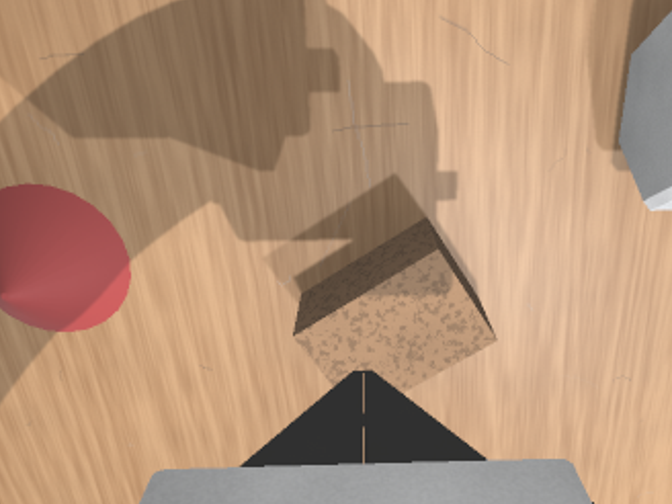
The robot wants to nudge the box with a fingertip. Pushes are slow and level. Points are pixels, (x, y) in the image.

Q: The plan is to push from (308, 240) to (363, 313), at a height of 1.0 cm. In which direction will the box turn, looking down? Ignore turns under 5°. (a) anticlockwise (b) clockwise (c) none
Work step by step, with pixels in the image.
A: In the image, it goes mostly down.
The center of mass is at (393, 315). Projected to the push's height, it's at (392, 306).
The push's line passes left of the center of mass.
Pushing down, left of the center of mass, turns it counterclockwise.
Answer: a
